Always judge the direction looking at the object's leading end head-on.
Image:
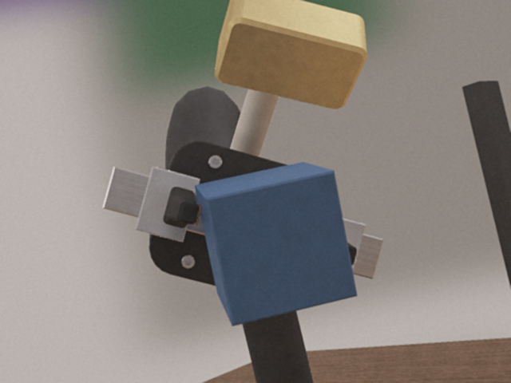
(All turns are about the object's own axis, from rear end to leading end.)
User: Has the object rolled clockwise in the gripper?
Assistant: No

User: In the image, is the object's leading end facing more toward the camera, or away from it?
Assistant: Toward

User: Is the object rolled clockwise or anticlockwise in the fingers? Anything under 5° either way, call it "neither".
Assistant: Anticlockwise
